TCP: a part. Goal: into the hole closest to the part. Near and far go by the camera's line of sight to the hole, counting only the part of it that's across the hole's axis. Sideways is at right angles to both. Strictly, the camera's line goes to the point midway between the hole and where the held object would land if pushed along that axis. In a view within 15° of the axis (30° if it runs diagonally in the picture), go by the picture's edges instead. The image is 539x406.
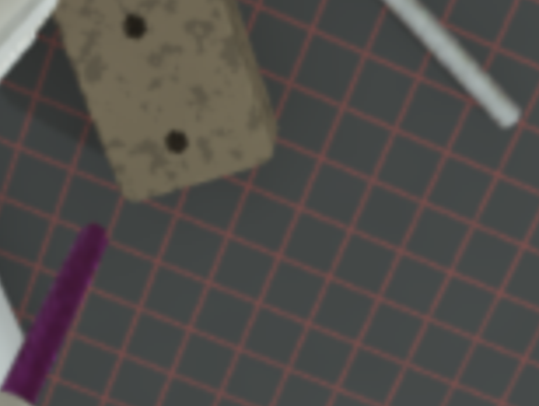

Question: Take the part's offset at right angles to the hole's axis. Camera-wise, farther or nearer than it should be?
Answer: Nearer
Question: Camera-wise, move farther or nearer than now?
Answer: Farther
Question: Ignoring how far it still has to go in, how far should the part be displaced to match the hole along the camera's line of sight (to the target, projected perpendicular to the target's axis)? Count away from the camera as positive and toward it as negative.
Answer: +5.1 mm
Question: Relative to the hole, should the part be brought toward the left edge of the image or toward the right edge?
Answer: It should be brought toward the right edge.
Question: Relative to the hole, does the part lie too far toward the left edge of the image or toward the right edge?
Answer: It lies too far toward the left edge.
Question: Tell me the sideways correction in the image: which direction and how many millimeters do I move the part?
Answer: Right, 5.6 mm
